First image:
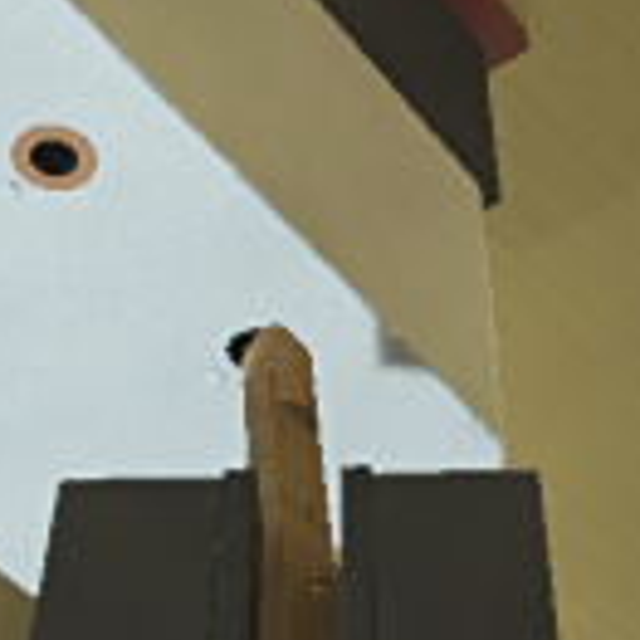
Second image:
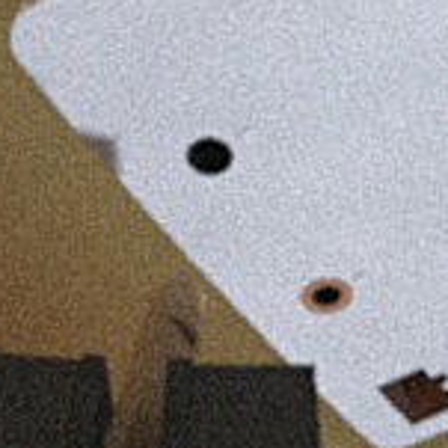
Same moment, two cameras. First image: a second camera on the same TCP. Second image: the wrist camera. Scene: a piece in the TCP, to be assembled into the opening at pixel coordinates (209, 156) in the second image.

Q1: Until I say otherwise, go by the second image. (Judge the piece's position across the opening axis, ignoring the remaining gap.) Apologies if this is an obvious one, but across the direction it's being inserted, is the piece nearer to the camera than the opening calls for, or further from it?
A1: further
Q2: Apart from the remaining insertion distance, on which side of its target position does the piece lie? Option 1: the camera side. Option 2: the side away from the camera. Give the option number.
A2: 2
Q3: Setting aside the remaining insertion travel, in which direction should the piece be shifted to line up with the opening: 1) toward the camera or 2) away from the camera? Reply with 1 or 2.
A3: 1
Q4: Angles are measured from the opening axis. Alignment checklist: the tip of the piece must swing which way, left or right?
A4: left
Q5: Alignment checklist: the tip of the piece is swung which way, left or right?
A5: right
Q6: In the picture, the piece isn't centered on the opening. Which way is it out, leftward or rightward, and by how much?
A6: Leftward, 1.8 mm
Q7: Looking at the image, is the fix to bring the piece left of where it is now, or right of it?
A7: The fix is to bring it right.
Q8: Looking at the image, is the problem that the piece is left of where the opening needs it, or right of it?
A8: It's left of it.
